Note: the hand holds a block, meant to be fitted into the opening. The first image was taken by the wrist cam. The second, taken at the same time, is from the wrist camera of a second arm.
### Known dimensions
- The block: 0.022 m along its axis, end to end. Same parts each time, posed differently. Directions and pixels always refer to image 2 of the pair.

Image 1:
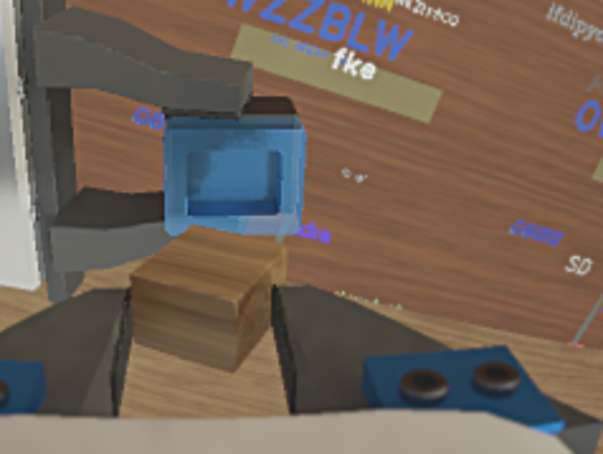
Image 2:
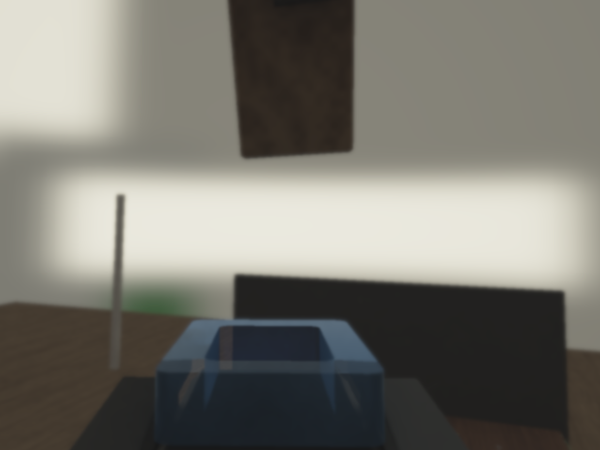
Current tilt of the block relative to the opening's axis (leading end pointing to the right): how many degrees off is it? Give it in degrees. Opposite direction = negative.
3
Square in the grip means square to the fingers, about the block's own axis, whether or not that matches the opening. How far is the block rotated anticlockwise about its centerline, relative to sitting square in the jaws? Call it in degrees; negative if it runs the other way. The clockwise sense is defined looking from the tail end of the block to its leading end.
-1
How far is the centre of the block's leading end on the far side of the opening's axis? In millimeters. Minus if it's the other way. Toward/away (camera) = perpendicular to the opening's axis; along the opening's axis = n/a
-0.7
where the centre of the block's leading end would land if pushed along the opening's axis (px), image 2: [292, 342]

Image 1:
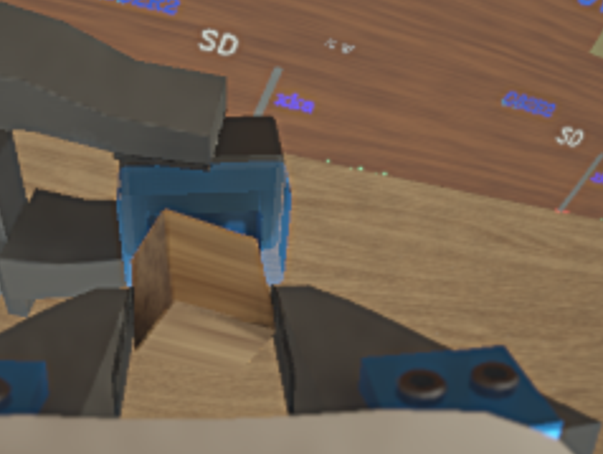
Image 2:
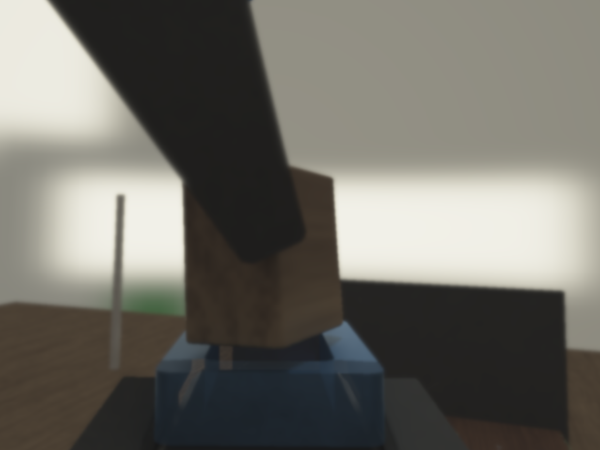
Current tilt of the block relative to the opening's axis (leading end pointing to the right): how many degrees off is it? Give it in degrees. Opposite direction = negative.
3
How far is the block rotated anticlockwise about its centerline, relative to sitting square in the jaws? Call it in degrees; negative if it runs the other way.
-29
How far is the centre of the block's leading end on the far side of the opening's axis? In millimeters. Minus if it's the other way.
-2.2
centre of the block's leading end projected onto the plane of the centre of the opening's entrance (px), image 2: [269, 344]
